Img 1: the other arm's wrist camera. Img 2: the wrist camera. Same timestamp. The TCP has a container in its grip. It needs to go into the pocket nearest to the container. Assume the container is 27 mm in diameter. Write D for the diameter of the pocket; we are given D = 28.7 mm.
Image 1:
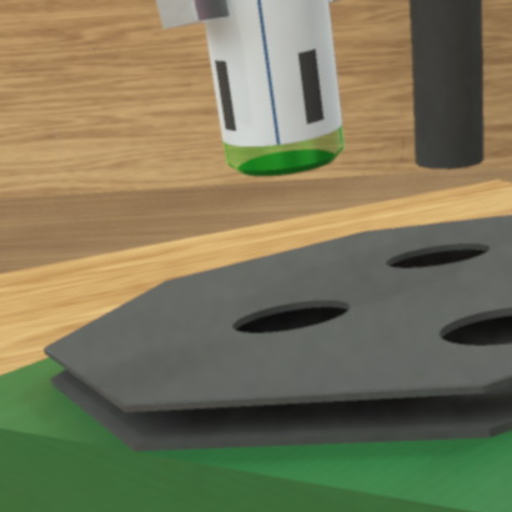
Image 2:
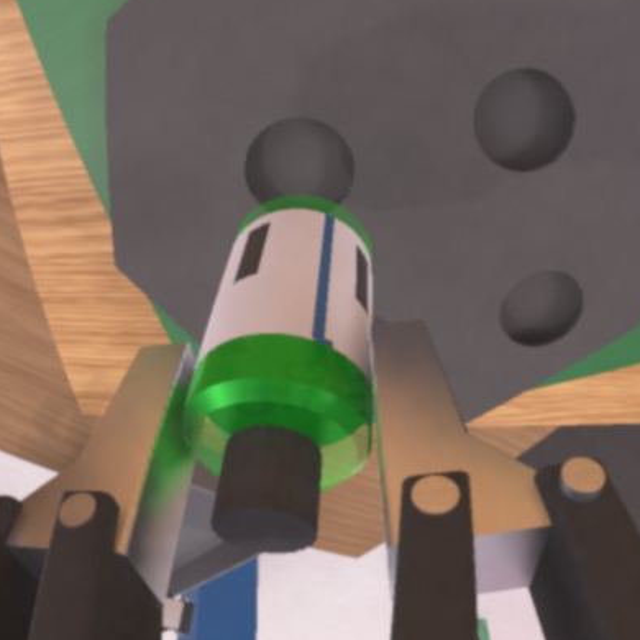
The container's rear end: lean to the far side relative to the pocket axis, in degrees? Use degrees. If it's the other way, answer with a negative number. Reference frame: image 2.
9
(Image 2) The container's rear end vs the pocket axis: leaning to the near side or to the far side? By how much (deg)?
far side, 9 degrees
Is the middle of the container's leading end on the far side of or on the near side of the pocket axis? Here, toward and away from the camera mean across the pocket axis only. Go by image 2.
far side
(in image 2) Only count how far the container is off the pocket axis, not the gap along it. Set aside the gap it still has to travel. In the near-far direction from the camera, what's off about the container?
It's too far from the camera.
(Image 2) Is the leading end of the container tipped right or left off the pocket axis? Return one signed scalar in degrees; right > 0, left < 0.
1
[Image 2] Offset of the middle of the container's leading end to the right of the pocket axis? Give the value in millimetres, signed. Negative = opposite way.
3.5
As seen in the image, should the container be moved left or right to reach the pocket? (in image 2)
Left
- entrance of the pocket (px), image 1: (291, 316)
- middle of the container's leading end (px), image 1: (286, 162)
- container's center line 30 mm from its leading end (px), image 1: (268, 27)
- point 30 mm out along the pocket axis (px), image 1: (269, 191)
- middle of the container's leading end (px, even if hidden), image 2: (303, 248)
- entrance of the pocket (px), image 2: (299, 170)
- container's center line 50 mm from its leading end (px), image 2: (273, 459)
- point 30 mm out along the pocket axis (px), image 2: (291, 213)
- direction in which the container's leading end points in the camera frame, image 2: [0.03, -0.71, 0.70]
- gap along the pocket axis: 36.2 mm
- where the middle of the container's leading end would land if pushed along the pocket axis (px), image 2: (310, 188)
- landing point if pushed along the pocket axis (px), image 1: (312, 315)
